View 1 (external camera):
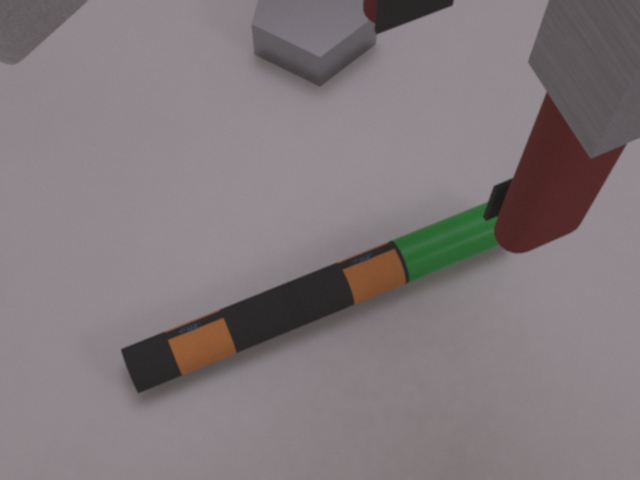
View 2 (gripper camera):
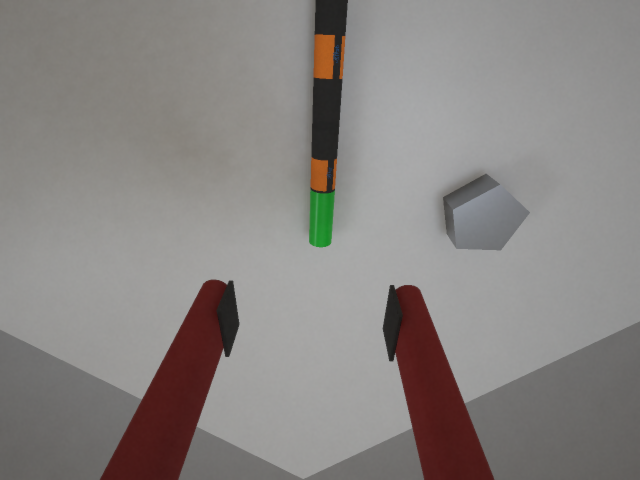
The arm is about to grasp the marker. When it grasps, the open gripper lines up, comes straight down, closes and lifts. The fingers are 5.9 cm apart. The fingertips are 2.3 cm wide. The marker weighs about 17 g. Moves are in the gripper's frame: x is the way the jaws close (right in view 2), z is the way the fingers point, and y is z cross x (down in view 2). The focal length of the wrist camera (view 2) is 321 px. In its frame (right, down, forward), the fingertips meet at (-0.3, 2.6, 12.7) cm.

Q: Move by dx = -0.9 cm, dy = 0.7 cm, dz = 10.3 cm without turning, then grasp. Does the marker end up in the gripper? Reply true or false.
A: true

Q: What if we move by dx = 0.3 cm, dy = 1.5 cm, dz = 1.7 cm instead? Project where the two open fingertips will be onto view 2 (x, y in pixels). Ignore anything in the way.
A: (256, 303) and (382, 307)
